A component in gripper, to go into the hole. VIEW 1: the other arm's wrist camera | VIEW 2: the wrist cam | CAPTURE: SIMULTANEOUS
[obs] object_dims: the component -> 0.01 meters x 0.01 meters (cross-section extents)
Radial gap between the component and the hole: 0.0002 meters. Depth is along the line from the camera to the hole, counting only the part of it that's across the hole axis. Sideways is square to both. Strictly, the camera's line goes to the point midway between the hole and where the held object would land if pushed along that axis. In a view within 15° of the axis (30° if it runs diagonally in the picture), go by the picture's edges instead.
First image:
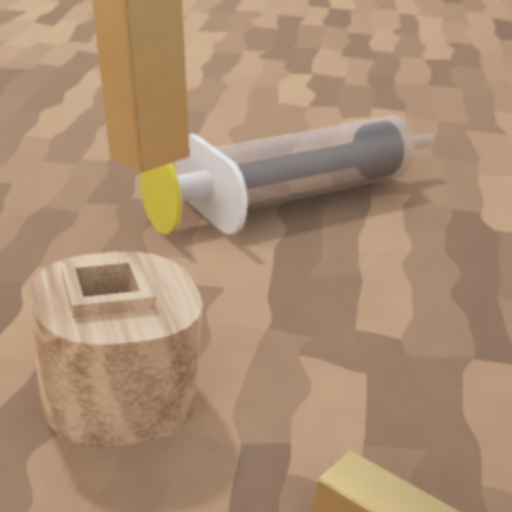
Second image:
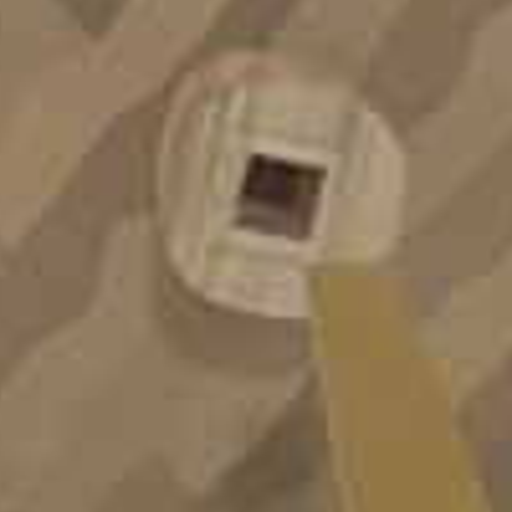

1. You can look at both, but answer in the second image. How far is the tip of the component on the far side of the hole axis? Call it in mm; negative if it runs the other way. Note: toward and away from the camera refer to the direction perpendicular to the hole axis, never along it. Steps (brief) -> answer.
The second image: tip at [352, 304], hole at [280, 198]
The first image: tip at [149, 155], hole at [106, 279]
Let g be the gap along the axis, d the offset away from the second image's camera, and s the offset to the right in the second image
s ≈ 2.6 mm
In the second image it looks 14.6 mm out along the axis: 0.29 g + 0.96 d - 0.02 s = 14.6
In the first image it looks 20.0 mm out along the axis: 0.86 g - 0.35 d + 0.38 s = 20.0
Solving: g = 25.2 mm, d = 7.6 mm
=> 7.6
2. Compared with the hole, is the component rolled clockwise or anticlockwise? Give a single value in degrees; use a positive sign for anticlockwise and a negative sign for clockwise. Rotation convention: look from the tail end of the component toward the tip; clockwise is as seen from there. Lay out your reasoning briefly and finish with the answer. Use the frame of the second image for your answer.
Across its tip, its midline runs from [309, 309] to [394, 299]
Matched to the hole, that would run from [310, 294] to [393, 314]
So it's rolled about 20° anticlockwise
=> 20
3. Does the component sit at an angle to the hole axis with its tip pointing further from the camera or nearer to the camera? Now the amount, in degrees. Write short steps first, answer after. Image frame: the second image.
If it were straight, the component would be seen about 22° from end-on
It's seen about 17° from end-on
Its tail end leans 22 - 17 = 5° nearer to the camera, so its tip points further from the camera
=> further, 5°
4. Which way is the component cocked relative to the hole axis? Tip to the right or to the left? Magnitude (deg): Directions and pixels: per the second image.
right, 3°
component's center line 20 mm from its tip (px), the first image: [138, 27]
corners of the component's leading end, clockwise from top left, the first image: [107, 155], [158, 139], [191, 156], [140, 173]
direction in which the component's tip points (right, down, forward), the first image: [0.08, 0.80, 0.59]
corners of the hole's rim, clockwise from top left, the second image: [249, 151], [328, 168], [309, 244], [231, 228]
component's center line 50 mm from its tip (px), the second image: [398, 466]
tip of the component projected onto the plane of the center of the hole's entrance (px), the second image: [321, 239]
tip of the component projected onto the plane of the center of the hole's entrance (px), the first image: [146, 287]
